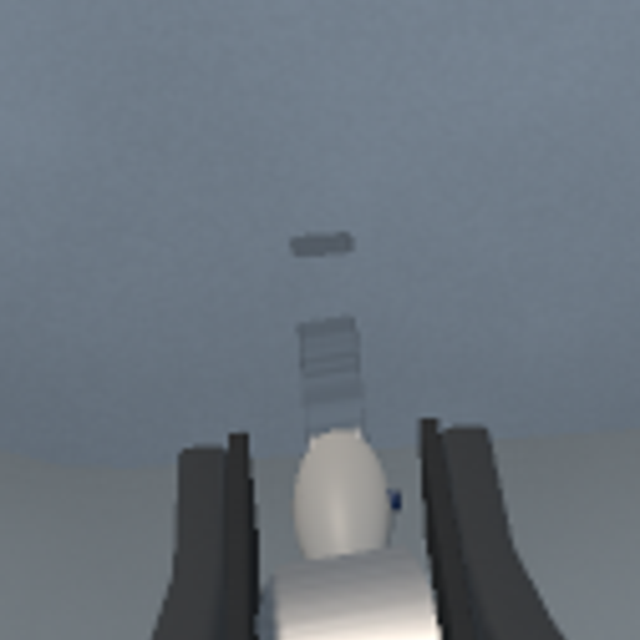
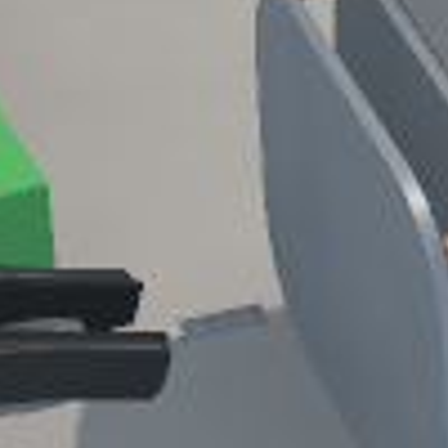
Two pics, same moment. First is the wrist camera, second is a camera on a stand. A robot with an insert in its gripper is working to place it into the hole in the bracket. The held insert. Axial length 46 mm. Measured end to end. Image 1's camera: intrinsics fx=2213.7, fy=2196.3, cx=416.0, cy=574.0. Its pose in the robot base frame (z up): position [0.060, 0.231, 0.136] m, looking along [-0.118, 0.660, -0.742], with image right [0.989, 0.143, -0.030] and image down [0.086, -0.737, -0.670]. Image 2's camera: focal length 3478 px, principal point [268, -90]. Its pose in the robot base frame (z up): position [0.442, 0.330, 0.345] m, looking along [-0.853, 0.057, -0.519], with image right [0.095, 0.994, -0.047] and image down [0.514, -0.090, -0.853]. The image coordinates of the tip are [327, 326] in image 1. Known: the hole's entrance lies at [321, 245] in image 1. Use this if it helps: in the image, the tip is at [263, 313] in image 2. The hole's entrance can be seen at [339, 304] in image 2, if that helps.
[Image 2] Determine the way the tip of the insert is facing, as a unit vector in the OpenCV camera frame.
[0.95, -0.18, 0.26]

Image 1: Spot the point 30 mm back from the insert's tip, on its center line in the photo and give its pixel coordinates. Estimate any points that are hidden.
[351, 618]

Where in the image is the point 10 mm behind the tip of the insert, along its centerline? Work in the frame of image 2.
[199, 327]

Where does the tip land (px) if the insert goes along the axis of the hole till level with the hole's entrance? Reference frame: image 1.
[319, 228]

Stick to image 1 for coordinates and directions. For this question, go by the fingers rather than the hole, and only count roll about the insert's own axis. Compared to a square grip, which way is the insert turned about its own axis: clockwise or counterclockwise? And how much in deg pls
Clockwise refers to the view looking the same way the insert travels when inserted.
Unclear from this view: somewhere between 3° counterclockwise and 31° counterclockwise. A closer look or another angle would help.

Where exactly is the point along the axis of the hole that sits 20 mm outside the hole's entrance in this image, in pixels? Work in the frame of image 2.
[211, 335]

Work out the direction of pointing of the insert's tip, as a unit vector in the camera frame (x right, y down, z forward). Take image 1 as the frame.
[-0.08, -0.72, 0.69]

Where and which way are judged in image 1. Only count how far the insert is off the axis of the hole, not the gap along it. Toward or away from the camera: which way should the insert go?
Away from the camera

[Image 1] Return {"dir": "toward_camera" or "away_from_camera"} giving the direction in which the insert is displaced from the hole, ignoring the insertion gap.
{"dir": "toward_camera"}

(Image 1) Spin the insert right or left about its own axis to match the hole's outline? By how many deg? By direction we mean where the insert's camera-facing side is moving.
Hard to tell from this view: probably between 2° right and 30° right. I'd look again from closer, or from another side.

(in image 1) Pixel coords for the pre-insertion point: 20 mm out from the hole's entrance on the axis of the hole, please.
[336, 418]

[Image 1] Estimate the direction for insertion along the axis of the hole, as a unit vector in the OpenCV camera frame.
[-0.08, -0.74, 0.67]

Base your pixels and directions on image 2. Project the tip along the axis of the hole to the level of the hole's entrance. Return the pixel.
[338, 295]

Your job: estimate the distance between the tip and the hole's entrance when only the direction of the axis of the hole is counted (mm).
12 mm
